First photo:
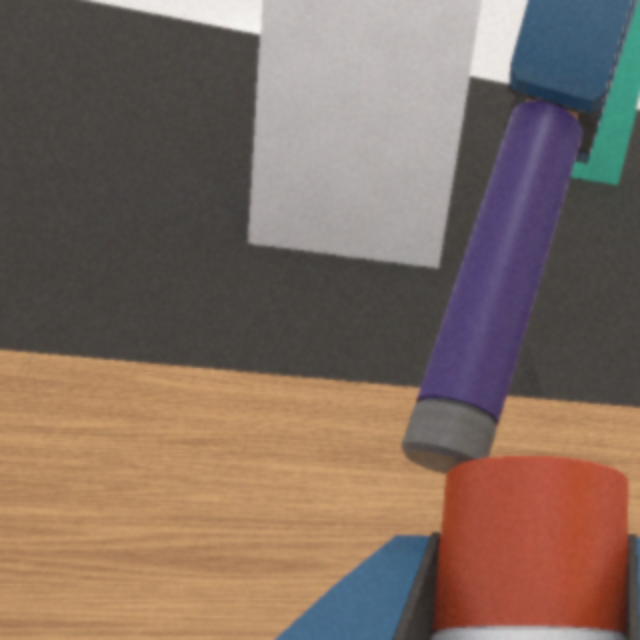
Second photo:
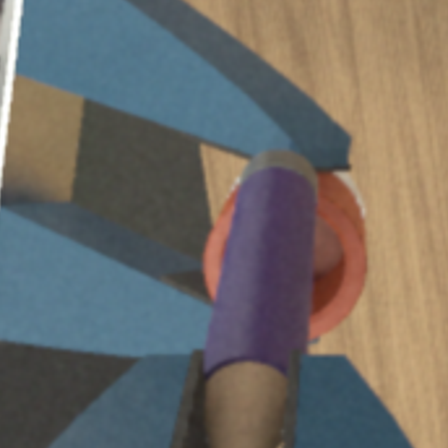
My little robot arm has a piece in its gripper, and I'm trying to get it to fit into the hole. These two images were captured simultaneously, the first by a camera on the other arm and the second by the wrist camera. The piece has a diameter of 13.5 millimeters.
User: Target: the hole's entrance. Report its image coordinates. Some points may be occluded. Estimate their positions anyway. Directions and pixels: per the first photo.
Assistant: (538,478)
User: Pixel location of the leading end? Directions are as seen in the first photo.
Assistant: (441,464)
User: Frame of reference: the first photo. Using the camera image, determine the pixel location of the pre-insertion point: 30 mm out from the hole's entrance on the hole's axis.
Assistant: (546,306)
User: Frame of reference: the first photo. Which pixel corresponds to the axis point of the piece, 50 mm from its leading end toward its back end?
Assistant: (524,198)
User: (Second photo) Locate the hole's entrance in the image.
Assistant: (285,265)
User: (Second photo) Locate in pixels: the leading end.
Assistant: (279,183)
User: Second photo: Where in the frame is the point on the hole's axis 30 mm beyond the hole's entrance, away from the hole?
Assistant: (275,320)
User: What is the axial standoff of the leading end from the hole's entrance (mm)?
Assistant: 1.3 mm
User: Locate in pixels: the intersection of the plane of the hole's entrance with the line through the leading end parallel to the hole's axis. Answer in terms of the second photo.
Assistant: (279,181)
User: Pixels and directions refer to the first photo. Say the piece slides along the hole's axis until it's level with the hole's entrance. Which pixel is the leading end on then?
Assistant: (440,472)
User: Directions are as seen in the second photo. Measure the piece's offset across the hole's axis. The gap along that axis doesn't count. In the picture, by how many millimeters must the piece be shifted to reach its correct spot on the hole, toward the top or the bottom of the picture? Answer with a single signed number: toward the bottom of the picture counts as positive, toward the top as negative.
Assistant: +15.1 mm
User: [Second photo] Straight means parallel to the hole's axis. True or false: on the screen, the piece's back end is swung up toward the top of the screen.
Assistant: False
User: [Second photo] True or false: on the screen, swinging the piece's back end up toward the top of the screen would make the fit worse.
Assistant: False
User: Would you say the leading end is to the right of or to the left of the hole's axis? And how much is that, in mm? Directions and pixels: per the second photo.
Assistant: Left, 0.9 mm
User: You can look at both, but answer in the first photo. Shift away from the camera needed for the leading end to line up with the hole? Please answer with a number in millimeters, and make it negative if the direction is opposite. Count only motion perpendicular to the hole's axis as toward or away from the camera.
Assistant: 1.3
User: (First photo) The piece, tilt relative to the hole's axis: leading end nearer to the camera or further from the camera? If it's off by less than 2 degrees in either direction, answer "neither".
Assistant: neither
